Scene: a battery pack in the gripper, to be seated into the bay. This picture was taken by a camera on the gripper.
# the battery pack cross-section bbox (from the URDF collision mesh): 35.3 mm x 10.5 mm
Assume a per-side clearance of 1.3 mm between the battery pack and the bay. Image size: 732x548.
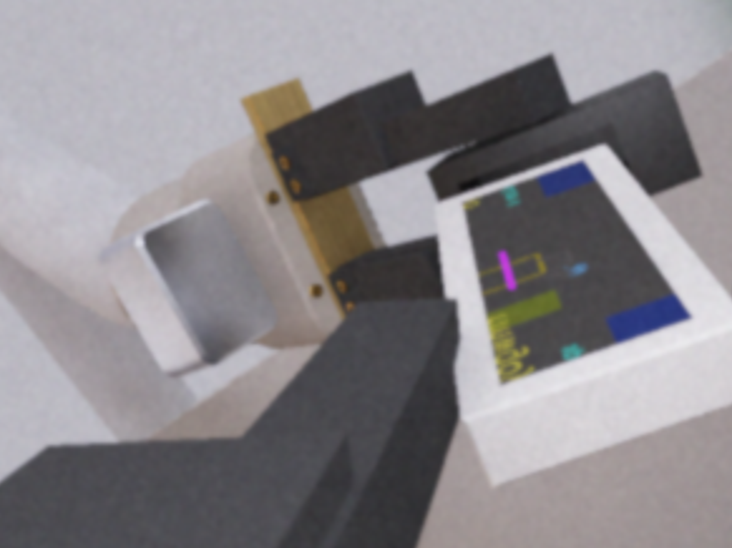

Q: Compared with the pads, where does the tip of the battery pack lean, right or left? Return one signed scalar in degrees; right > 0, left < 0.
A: -9

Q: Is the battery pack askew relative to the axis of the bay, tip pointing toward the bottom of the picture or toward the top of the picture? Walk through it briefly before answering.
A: Tip at [527, 198]
50 mm back along its center line: [564, 284]
If it were straight, that would be at [511, 244]
The difference has a component of 40.3 px toward the bottom of the picture
At about 6.37 px/mm, that's 40.3 / 6.37 = 6.3 mm
Its back end leans asin(6.3 / 50) = 7° that way, so its tip points toward the top of the picture
Answer: up

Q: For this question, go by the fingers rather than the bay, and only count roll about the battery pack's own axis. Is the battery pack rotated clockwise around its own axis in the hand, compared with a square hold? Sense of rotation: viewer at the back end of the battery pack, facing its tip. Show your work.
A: Across its tip, its midline runs from [446, 227] to [609, 169]
Square in the fingers, that would run from [441, 206] to [612, 190]
So it's rolled about 14° counterclockwise
Answer: no

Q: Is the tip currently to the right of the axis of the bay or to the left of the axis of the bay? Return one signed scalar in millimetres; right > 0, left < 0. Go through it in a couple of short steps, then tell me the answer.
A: Tip at [527, 198], bay at [544, 180]
Gap along the axis ≈ 31.9 mm
Pushed straight in, it lands at [535, 178]
Its miss has a component of 9.6 px left
Scale that way ≈ 4.39 px/mm
Offset = 9.6 / 4.39 = 2.2 mm
Answer: -2.2

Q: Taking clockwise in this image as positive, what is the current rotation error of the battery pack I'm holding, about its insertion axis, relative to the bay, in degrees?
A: +3°
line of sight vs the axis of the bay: 7°
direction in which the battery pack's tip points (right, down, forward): [-0.13, -0.41, 0.90]
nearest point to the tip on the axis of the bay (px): [539, 200]
